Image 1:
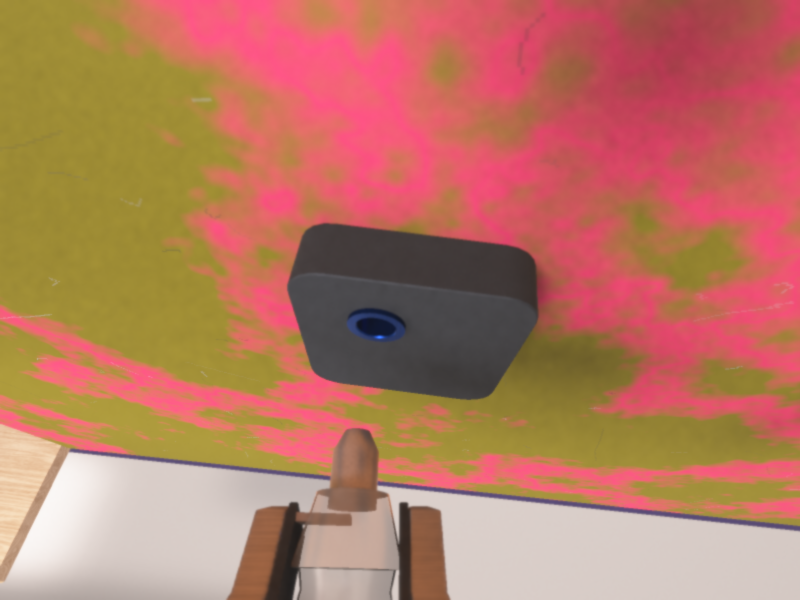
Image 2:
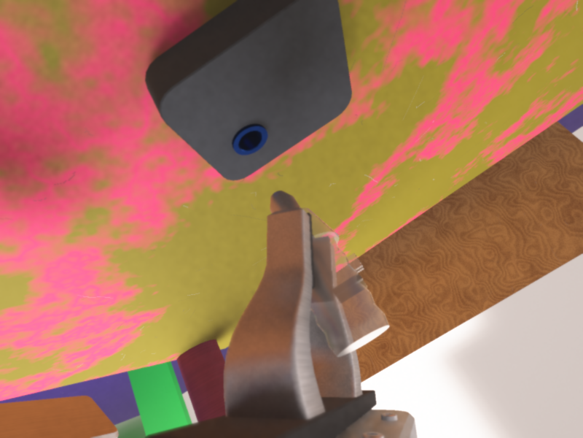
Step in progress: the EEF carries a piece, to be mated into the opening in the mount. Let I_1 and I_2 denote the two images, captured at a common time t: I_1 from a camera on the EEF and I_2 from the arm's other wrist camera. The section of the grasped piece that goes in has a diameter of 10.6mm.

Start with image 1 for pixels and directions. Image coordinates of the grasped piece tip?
(357, 431)

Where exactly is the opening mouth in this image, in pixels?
(375, 328)

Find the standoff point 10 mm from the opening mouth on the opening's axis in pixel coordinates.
(370, 361)

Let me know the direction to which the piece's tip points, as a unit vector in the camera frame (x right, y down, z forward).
[0.02, -0.85, 0.52]

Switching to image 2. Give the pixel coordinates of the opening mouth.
(250, 141)

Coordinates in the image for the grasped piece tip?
(277, 195)

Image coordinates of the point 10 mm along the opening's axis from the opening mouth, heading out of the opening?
(261, 157)

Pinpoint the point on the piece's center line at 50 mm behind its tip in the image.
(343, 307)

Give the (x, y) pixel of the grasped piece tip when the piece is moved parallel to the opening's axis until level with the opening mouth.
(245, 144)

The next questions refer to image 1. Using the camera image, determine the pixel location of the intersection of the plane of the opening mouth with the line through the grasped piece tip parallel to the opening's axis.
(376, 323)

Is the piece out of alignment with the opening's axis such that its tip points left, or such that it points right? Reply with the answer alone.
left

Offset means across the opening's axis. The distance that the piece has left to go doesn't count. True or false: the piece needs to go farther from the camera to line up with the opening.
True

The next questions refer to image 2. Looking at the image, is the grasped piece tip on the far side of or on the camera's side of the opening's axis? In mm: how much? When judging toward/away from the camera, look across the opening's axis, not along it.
far side, 0.1 mm

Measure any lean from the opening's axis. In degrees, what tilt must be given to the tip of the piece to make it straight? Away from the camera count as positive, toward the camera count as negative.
-6°
